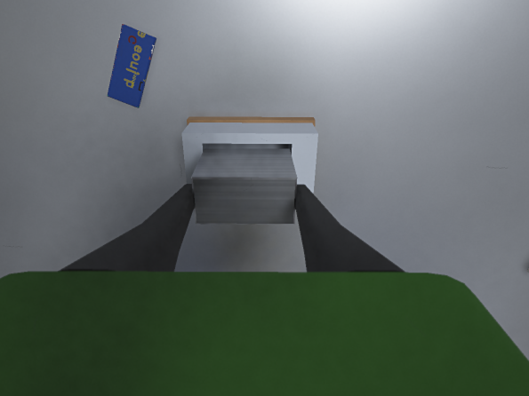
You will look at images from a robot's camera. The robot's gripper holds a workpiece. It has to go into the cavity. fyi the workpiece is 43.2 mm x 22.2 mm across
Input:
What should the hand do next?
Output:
It's lined up and straight, so guide it straight in.
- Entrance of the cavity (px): [247, 166]
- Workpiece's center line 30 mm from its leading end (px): [245, 193]
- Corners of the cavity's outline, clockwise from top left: [202, 143], [292, 143], [289, 187], [205, 187]
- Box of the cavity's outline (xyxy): [202, 143, 292, 187]
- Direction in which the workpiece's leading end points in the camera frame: [0.00, -0.43, 0.90]
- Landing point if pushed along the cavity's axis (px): [247, 167]
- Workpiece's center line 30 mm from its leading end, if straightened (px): [245, 193]
